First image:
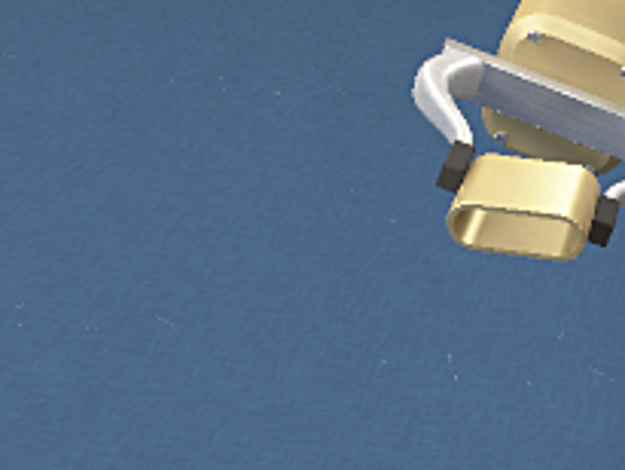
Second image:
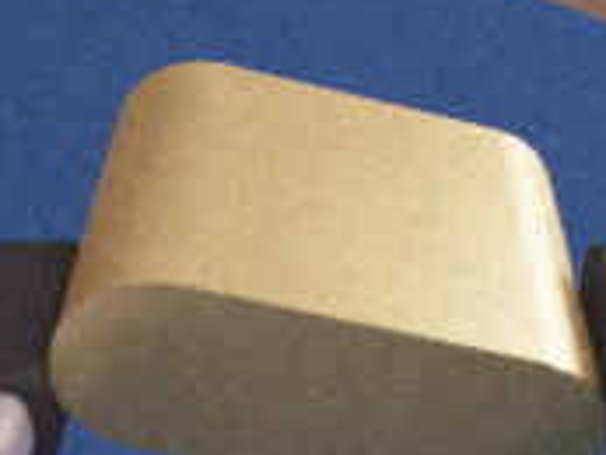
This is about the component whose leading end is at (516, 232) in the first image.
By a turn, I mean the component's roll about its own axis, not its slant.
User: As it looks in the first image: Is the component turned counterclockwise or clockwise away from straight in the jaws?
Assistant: counterclockwise

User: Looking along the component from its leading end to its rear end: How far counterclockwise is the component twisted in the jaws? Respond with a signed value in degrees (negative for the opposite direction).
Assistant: 16
